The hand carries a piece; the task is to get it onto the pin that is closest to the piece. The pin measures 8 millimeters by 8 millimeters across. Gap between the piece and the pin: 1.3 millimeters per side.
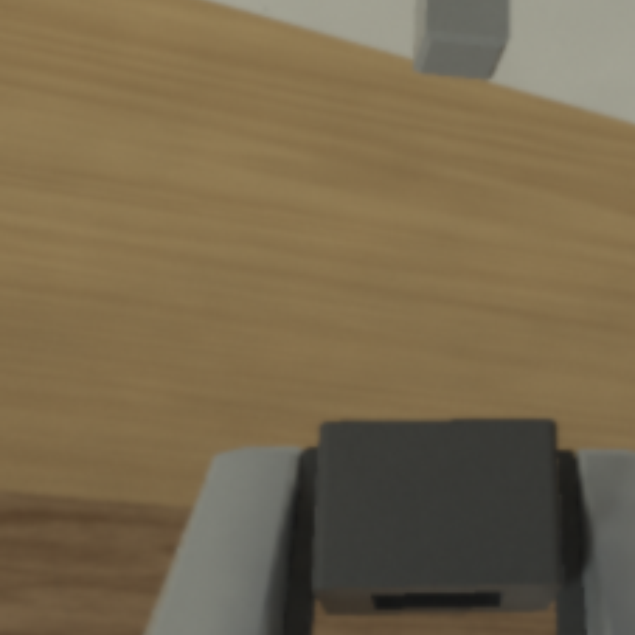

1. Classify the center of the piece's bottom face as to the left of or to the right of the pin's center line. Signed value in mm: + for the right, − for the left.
-1

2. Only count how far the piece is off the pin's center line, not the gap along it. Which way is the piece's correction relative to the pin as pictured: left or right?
Right

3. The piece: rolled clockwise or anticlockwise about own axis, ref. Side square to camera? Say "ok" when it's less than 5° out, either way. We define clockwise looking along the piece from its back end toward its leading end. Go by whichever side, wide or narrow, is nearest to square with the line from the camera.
ok

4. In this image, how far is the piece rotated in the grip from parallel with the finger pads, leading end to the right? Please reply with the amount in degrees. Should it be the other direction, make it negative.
-1

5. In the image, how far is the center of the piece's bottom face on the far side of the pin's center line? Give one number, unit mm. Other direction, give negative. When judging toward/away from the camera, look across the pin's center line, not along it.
4

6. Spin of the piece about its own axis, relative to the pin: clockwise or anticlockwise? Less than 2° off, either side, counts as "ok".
Anticlockwise

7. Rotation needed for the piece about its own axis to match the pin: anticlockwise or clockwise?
Clockwise
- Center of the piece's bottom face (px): [438, 444]
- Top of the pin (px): [460, 60]
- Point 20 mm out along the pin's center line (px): [456, 260]
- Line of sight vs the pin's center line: 61°
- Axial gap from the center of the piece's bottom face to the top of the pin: 35 mm
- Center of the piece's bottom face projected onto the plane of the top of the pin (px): [446, 82]
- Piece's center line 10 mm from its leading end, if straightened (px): [434, 570]
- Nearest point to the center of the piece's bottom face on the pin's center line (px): [452, 431]
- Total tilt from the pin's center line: 2°
